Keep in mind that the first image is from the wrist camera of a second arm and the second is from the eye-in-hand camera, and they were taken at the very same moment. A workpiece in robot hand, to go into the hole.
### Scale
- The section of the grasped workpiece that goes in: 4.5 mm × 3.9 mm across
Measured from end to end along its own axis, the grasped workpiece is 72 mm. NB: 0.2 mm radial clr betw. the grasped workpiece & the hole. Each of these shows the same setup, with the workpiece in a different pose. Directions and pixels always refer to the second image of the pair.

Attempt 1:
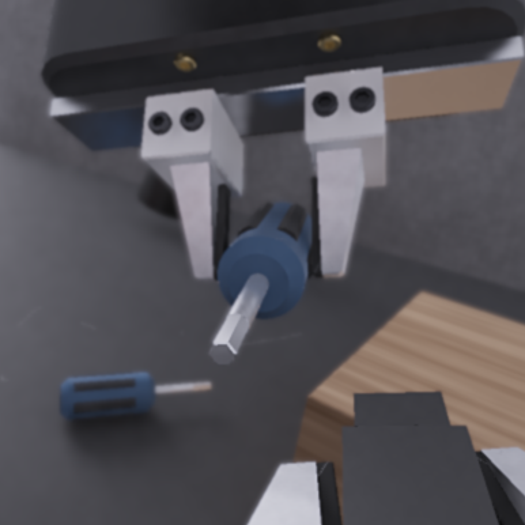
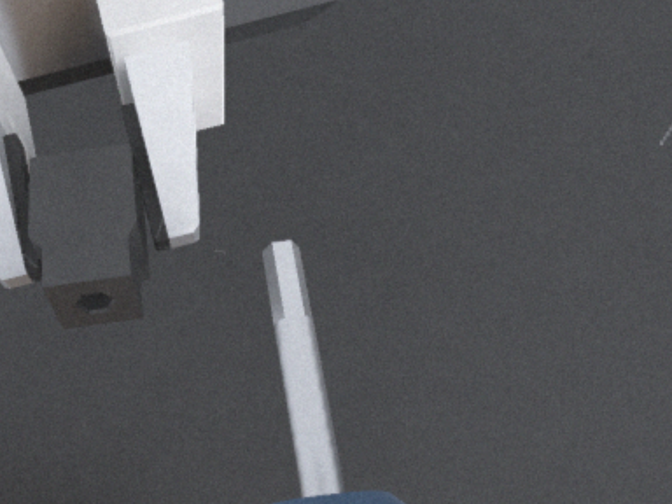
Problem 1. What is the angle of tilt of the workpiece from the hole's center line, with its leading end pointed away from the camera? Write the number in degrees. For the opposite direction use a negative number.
-8
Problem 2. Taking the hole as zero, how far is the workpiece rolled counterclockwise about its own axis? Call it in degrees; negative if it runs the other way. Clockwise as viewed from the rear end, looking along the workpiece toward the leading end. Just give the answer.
0
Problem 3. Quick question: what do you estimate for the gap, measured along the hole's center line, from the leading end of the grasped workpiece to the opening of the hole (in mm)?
2.9 mm

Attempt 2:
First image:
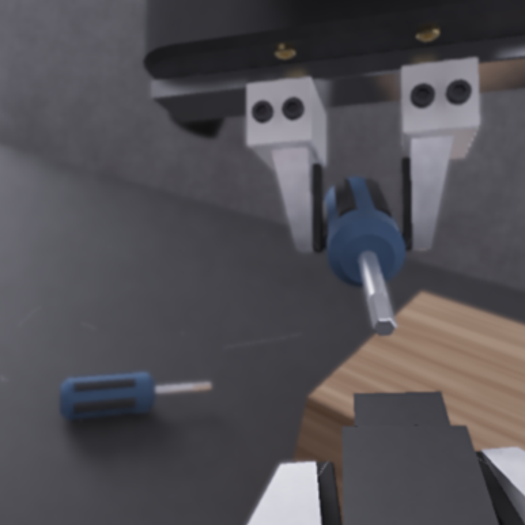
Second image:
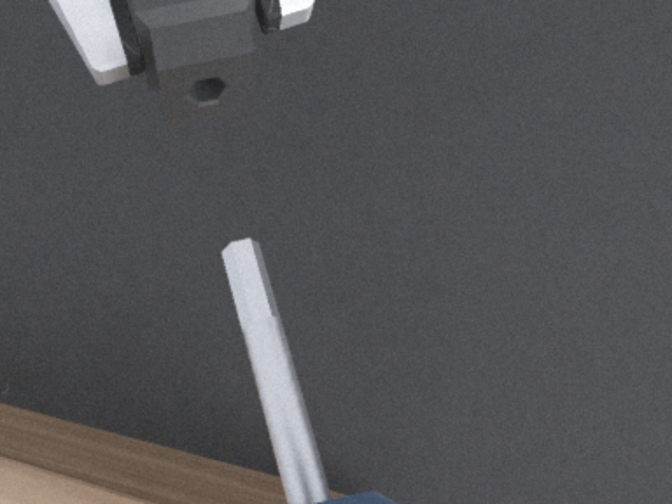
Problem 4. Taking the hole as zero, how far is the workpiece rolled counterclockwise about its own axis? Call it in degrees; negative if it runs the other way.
0
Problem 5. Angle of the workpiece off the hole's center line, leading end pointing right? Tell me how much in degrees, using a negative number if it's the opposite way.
-3
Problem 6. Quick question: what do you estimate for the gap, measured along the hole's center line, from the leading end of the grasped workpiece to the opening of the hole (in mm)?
22.8 mm

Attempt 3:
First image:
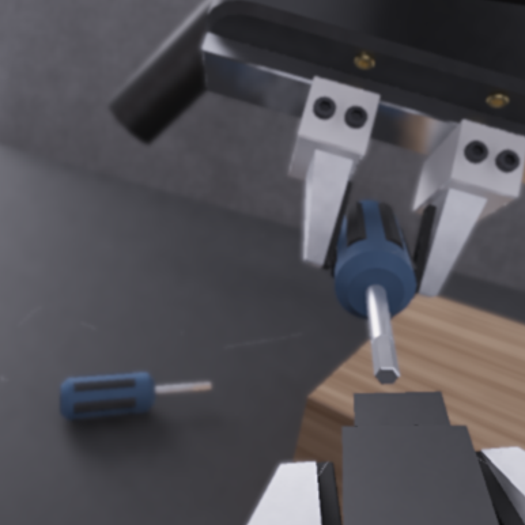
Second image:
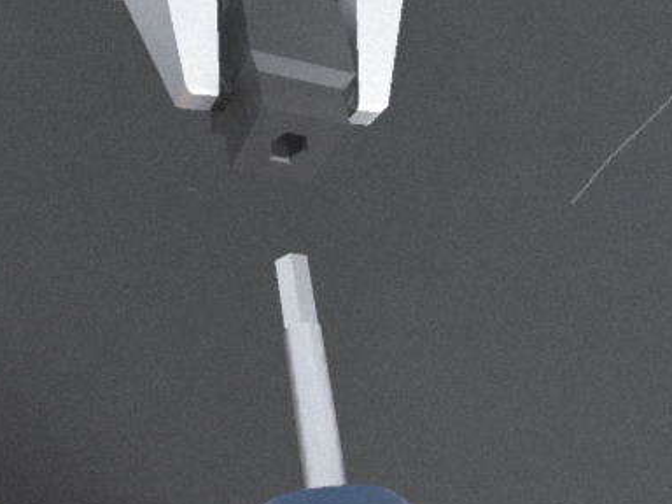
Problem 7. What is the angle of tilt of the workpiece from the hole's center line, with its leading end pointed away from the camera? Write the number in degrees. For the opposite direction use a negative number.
0
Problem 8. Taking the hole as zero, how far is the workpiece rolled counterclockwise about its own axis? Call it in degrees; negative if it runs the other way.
0
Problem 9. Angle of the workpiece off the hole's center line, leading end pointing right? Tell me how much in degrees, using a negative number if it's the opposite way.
0
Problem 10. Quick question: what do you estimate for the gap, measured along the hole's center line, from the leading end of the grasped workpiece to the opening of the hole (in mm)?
15.2 mm

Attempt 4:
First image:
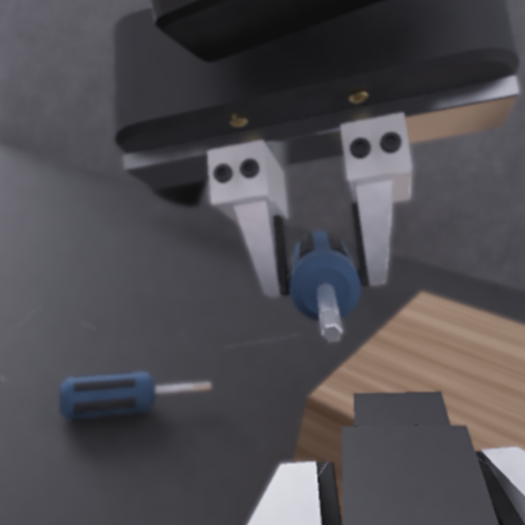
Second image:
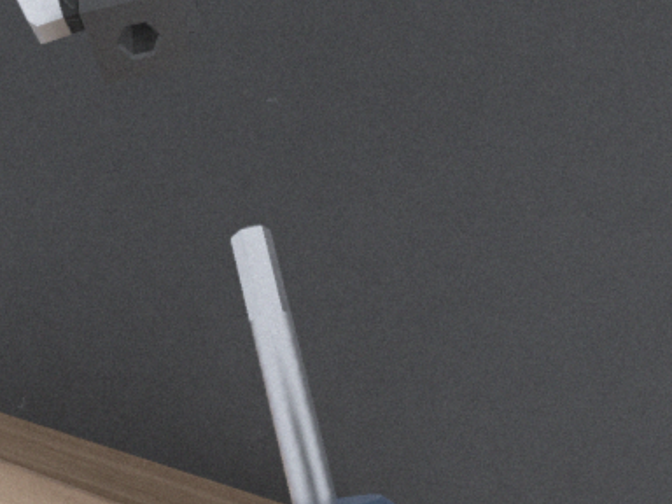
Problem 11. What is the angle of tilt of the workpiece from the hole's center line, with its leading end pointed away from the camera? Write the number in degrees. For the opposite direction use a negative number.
-12
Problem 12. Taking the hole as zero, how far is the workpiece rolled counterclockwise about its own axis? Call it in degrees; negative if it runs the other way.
-5
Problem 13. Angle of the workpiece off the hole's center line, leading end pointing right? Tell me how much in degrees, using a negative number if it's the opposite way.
-6
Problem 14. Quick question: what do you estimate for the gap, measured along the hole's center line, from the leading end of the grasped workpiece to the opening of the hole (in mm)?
28.3 mm

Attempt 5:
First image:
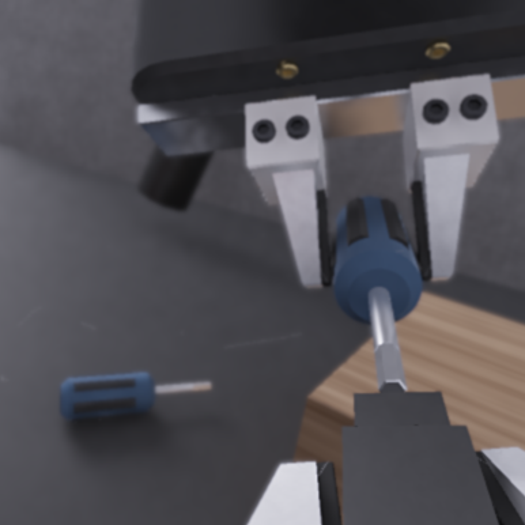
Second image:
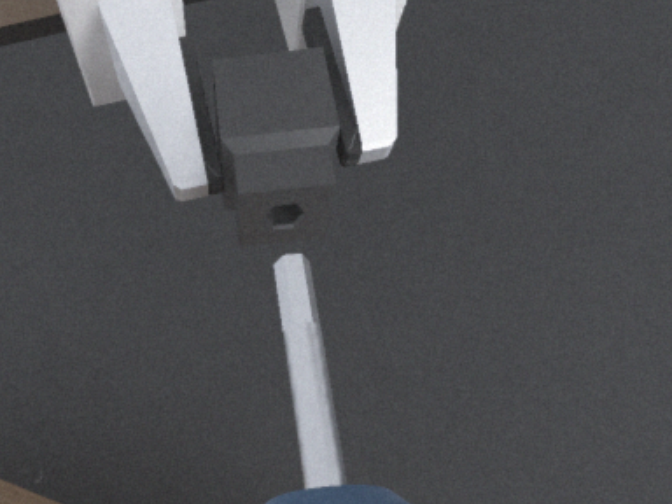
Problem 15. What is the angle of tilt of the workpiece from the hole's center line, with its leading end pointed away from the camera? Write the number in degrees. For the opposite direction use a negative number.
0
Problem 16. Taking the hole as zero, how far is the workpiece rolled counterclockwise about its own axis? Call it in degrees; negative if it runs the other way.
0
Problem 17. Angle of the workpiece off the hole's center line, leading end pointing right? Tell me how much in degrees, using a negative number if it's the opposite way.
0
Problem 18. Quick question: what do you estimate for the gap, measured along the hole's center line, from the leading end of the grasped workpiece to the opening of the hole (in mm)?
6.9 mm
